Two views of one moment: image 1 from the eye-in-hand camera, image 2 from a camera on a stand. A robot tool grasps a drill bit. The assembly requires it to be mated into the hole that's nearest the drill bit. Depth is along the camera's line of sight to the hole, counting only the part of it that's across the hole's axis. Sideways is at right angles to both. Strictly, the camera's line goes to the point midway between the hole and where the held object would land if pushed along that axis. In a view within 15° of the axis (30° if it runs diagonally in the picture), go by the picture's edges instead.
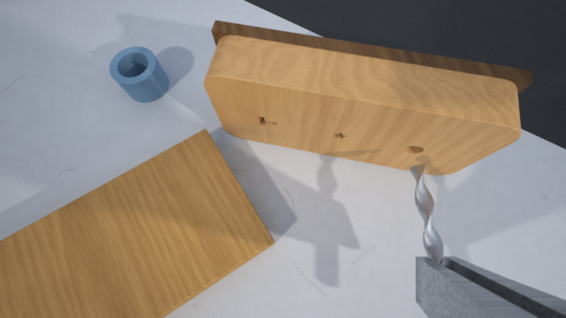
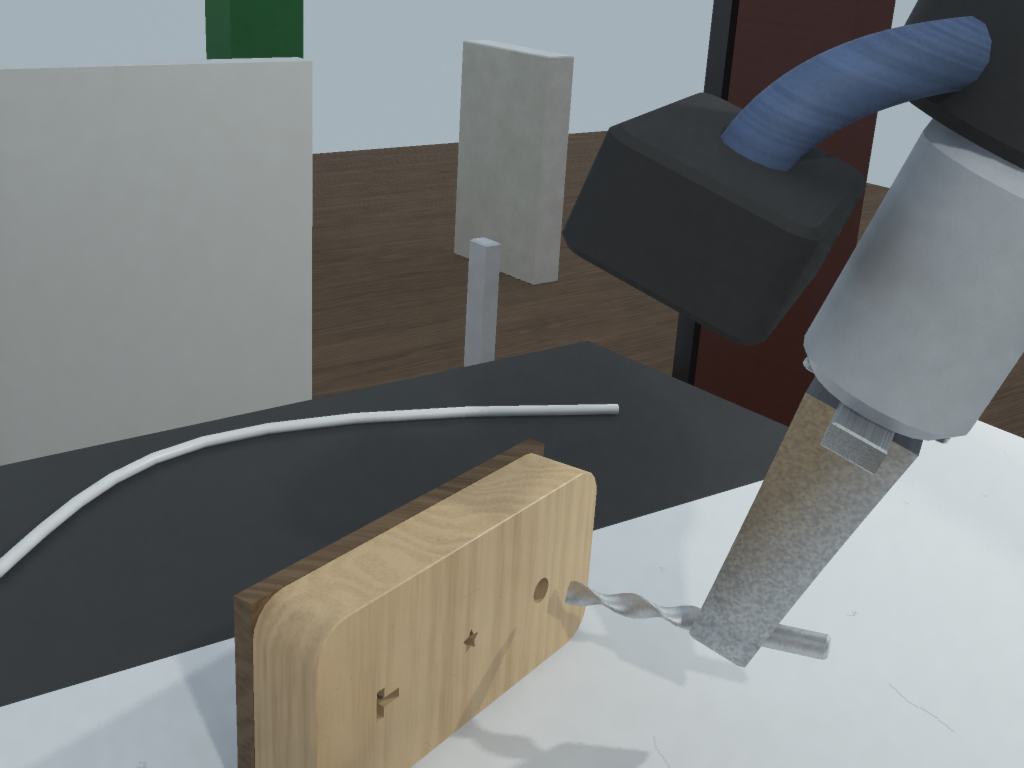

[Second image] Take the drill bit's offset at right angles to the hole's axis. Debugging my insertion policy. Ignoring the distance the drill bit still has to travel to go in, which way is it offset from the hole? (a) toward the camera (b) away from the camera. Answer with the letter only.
a

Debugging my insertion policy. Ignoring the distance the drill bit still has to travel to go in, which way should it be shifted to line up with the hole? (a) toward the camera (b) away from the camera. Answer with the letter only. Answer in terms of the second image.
b

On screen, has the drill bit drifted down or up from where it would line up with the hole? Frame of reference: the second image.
Up

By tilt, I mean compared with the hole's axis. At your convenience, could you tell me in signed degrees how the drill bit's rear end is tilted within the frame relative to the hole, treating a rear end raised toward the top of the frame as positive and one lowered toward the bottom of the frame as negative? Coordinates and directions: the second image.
+9°

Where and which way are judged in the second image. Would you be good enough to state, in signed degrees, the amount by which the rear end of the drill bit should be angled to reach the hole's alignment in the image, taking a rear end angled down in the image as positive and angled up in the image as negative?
+9°

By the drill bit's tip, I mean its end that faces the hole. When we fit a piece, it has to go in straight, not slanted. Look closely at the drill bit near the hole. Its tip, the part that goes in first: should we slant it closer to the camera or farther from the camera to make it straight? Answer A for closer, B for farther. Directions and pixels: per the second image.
B

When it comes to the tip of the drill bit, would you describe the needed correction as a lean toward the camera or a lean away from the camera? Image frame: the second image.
Away
